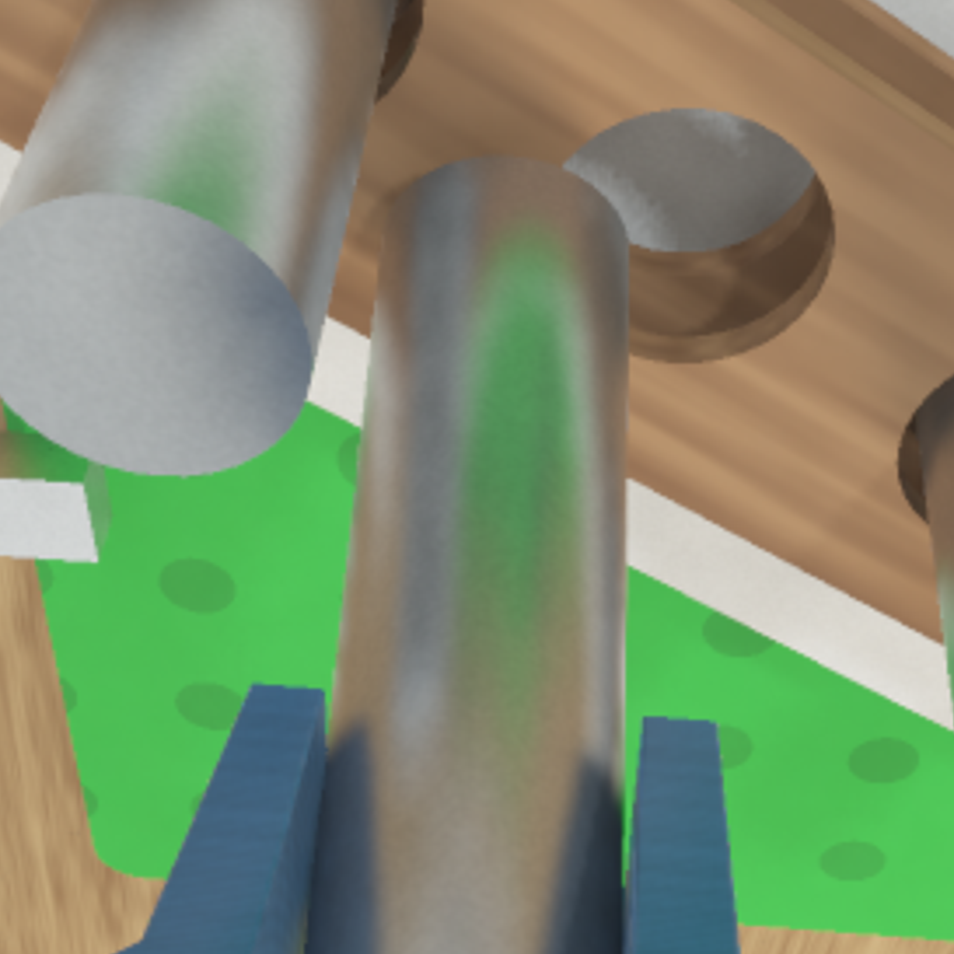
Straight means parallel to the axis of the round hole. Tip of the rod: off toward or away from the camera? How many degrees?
Toward, 10°
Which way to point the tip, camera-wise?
Away from the camera.
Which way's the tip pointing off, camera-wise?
Toward the camera.
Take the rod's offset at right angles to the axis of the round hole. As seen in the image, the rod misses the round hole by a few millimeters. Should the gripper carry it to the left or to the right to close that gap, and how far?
To the right, 19.1 mm
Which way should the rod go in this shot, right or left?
It should go right.
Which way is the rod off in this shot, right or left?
It's off to the left.
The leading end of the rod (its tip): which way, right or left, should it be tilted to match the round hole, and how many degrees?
Right, 2°
